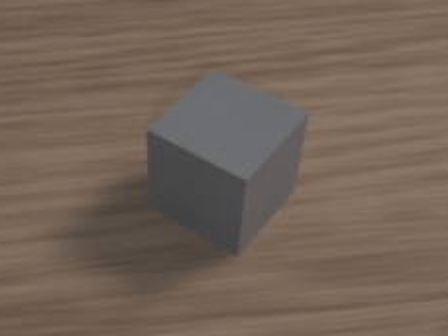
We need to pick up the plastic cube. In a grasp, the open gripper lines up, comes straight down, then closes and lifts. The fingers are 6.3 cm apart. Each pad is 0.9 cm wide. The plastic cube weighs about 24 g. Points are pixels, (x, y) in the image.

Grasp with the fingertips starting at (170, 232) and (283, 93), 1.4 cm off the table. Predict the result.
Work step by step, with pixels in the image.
Way in: clear.
The fingers overlap it by 1.6 cm from their tips.
Width at the pads: 2.9 cm
Once gripped, the pads press on it head-on.
Weight: about 24 g
Center of mass: (225, 162), 0.0 cm horizontally from the middle of where it's gripped
The pads can hold that.
Answer: It's held firmly, and lifts cleanly.
